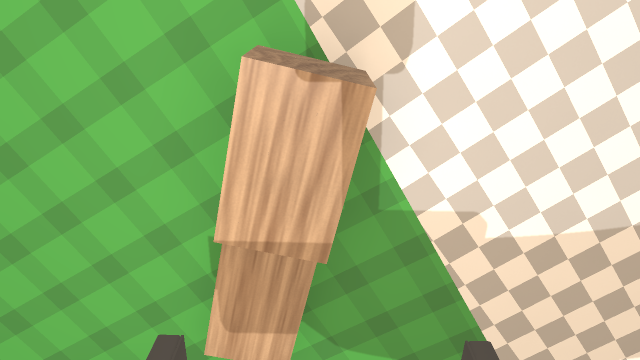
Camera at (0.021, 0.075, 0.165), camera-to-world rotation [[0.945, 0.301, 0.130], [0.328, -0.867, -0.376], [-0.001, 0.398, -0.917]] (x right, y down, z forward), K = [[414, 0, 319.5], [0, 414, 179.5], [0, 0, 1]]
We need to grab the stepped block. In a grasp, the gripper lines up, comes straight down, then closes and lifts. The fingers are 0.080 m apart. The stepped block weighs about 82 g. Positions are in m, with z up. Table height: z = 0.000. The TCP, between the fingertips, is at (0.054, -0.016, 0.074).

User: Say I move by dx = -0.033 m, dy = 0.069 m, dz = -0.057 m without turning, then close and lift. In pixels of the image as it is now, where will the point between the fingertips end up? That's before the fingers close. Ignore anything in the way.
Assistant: (298, 62)

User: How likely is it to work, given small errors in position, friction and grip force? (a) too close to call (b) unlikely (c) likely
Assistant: c
